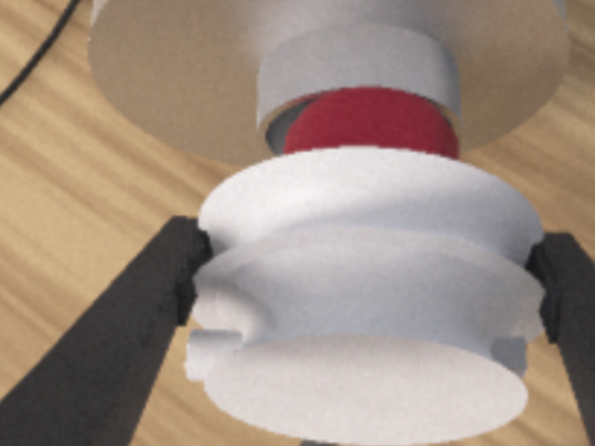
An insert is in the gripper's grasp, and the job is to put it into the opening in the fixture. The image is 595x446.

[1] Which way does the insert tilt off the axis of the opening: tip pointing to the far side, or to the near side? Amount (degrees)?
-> 7° to the far side
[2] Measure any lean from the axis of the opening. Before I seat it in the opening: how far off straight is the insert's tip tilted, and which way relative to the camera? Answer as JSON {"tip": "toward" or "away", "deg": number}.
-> {"tip": "away", "deg": 7}
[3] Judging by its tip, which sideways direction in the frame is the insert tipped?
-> Right
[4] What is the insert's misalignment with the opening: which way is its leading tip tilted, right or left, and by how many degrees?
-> Right, 3 degrees
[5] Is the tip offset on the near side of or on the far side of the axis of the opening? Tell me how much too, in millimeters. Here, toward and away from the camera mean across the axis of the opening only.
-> 7 mm to the near side
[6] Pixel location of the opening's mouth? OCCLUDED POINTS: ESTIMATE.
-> (359, 138)
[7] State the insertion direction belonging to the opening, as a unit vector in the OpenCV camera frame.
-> [-0.01, -0.86, 0.51]
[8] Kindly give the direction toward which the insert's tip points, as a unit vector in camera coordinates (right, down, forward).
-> [0.05, -0.79, 0.61]
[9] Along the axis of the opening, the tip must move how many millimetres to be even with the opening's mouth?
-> 2 mm
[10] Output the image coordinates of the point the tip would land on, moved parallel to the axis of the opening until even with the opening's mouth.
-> (372, 121)
